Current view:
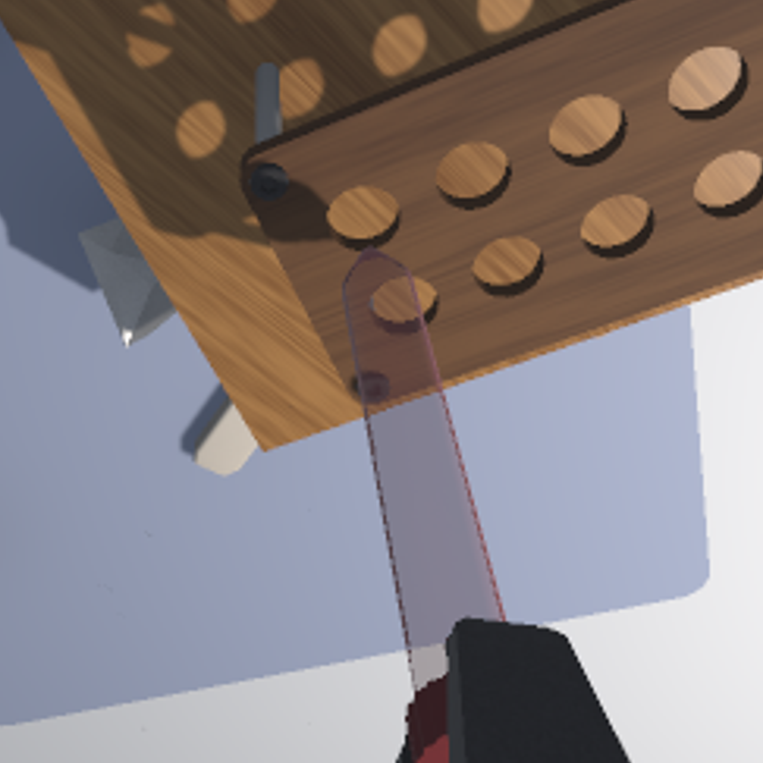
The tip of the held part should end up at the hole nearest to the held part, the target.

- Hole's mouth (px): (363, 219)
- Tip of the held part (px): (369, 254)
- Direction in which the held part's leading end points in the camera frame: [-0.07, -0.61, 0.79]
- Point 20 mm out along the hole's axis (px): (371, 276)
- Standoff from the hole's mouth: 5.1 mm
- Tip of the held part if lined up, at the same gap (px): (365, 233)
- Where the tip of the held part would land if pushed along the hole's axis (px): (367, 239)
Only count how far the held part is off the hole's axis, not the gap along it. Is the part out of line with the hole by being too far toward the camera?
No
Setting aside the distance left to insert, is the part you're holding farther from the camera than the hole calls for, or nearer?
Farther
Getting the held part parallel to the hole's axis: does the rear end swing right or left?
Left
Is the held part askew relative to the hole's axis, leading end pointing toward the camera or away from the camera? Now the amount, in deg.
Toward, 1 deg
